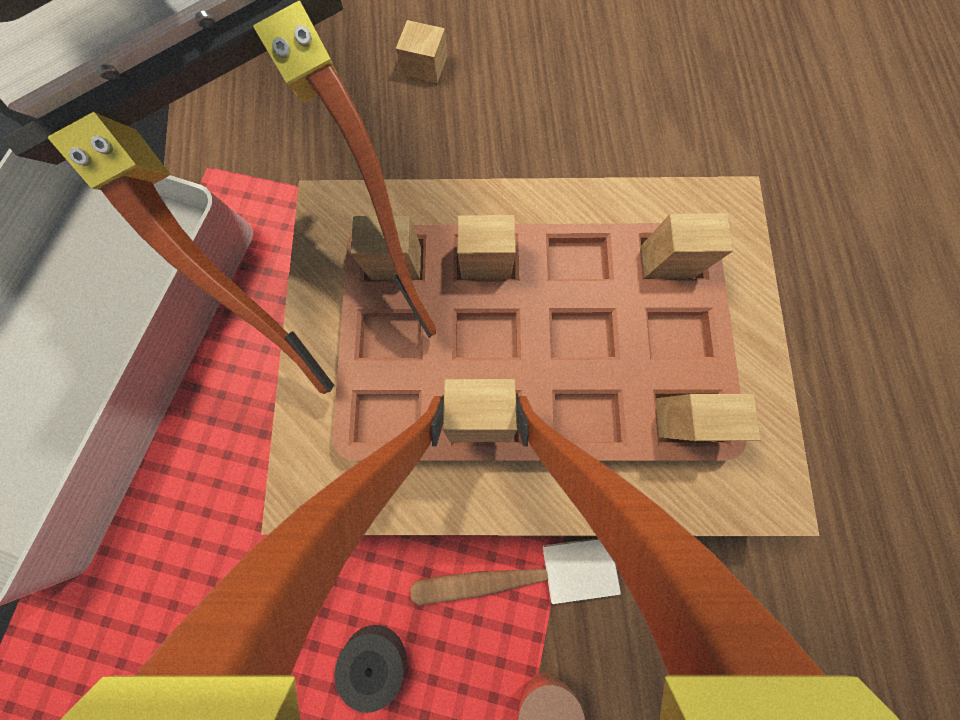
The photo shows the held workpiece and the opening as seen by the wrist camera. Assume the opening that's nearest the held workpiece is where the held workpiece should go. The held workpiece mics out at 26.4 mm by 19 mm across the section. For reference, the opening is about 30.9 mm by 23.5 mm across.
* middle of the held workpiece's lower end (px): (479, 420)
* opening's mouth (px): (486, 417)
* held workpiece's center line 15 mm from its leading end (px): (479, 412)
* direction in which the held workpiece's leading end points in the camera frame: [0.00, 0.37, 0.93]

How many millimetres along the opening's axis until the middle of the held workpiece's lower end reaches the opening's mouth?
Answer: Can't tell exactly when looking along the axis: probably 1 to 18 mm. A side view would settle it.
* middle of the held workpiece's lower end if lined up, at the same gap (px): (487, 417)

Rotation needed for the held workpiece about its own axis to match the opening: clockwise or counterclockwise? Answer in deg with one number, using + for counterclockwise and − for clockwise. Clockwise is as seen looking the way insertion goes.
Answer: 0

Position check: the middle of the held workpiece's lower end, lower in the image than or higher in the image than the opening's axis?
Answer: lower

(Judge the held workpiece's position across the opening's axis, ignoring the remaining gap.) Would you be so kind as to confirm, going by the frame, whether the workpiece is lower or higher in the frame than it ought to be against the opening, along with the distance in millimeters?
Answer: Lower, 1.1 mm

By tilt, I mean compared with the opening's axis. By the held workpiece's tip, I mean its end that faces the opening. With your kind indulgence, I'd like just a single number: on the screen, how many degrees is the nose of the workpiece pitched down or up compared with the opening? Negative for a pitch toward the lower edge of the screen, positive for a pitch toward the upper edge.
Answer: -12°

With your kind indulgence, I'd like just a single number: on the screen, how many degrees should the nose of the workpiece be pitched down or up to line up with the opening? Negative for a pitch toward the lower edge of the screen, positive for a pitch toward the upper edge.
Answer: +12°
